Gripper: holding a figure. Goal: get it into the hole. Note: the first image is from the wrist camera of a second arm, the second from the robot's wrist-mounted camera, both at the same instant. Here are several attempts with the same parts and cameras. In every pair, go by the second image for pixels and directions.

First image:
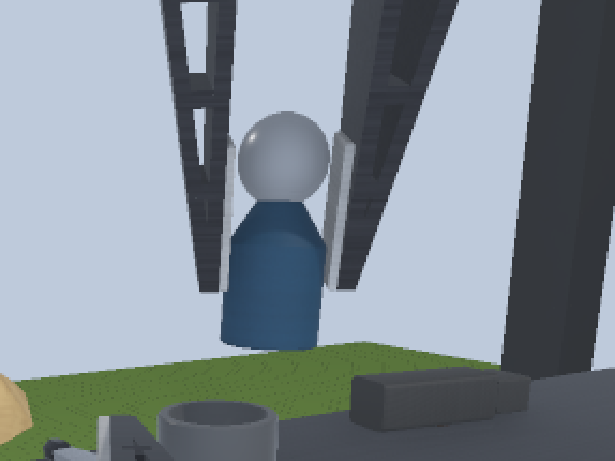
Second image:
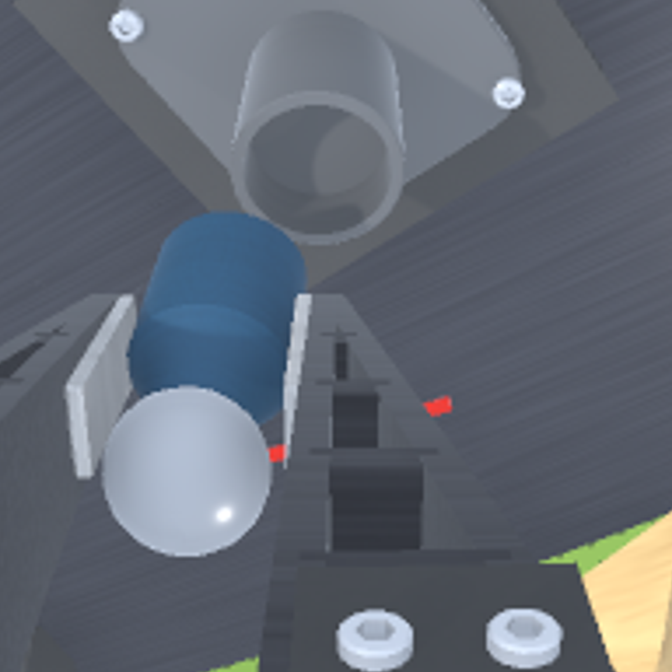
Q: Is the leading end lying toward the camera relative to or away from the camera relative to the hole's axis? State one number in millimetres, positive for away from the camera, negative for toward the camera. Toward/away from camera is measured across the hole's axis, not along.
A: 11
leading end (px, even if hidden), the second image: [232, 273]
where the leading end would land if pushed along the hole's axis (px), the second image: [240, 223]
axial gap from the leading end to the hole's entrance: 15 mm

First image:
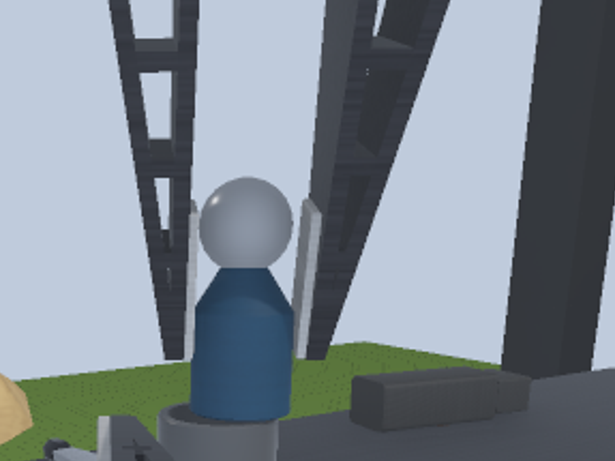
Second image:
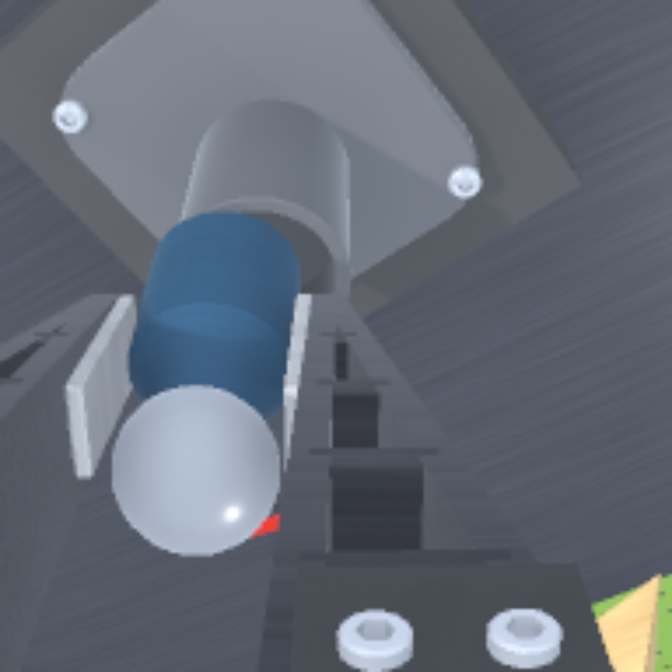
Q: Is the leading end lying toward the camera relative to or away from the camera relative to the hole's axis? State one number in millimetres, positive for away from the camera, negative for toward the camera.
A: 0
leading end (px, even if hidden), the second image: [226, 274]
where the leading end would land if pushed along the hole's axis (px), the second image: [226, 272]
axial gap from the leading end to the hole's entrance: 1 mm

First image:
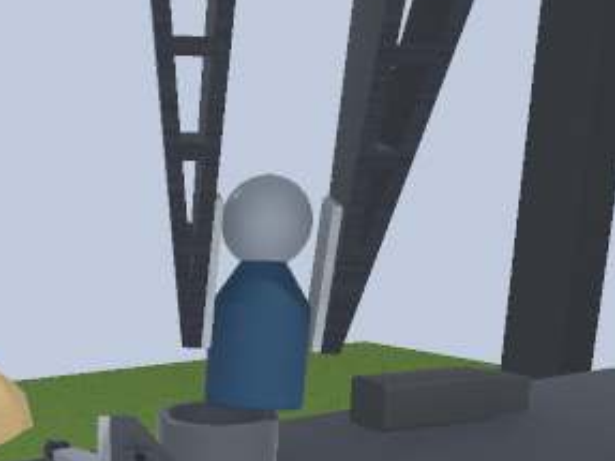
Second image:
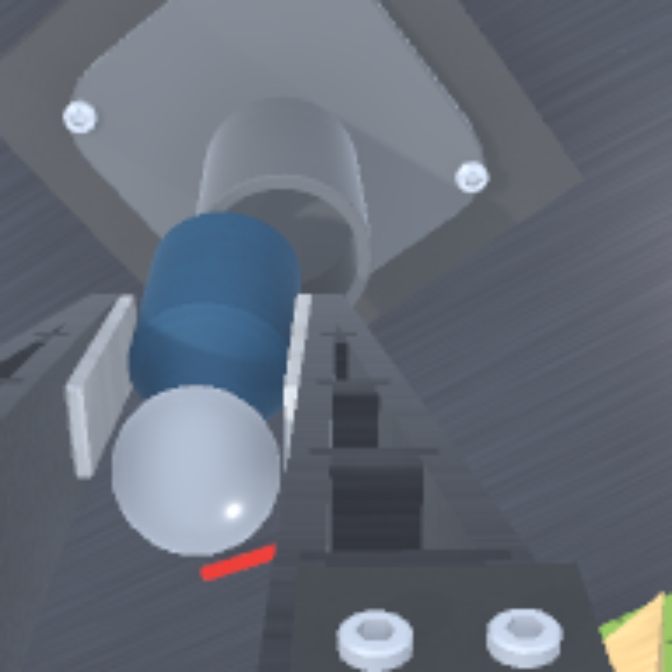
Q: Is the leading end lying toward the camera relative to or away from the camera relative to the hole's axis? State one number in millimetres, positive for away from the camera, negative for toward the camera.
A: 2
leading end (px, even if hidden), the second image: [226, 274]
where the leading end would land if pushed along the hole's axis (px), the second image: [227, 269]
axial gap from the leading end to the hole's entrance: 2 mm

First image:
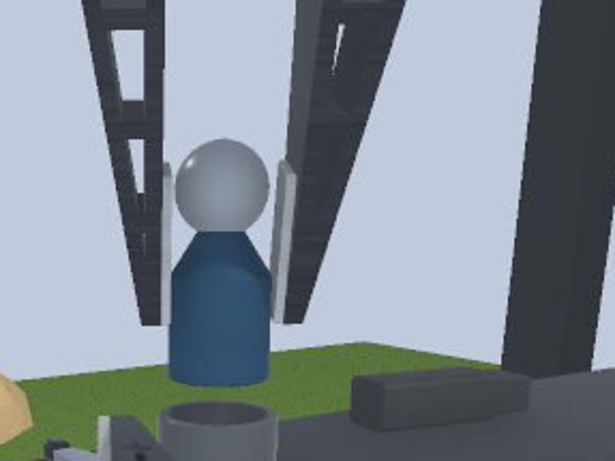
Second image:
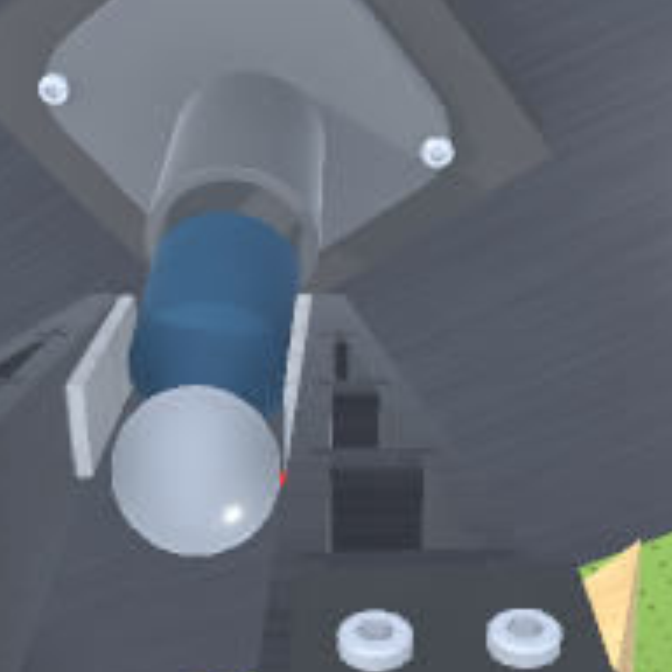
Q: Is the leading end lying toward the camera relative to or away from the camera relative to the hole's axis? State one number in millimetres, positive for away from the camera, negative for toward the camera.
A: 0
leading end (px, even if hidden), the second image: [226, 274]
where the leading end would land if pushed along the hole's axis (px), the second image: [231, 244]
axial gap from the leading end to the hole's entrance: 9 mm

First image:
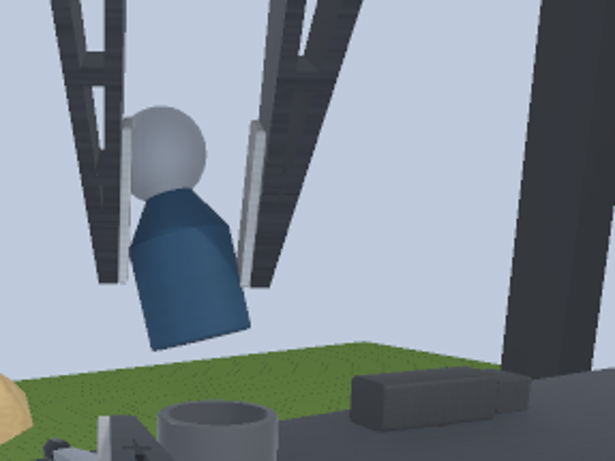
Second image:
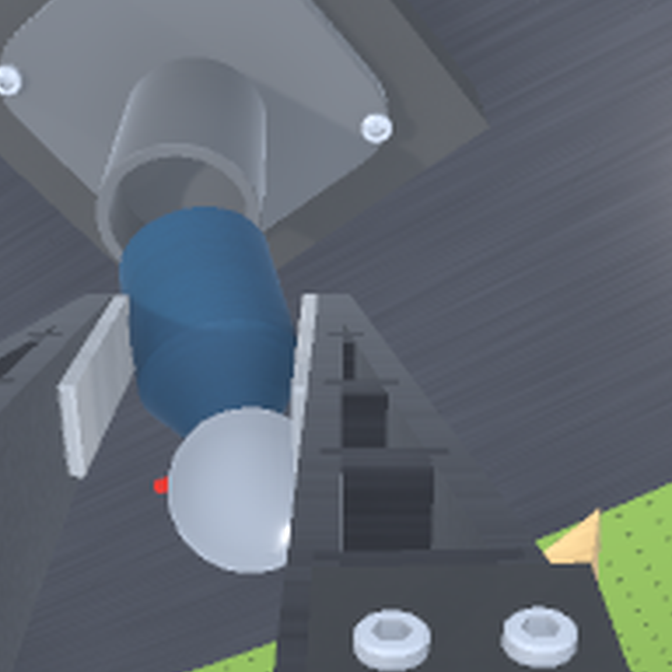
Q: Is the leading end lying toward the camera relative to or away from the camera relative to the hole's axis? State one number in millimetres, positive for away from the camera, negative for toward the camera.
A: -4
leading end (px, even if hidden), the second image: [193, 263]
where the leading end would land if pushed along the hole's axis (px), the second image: [202, 204]
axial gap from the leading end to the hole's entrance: 18 mm
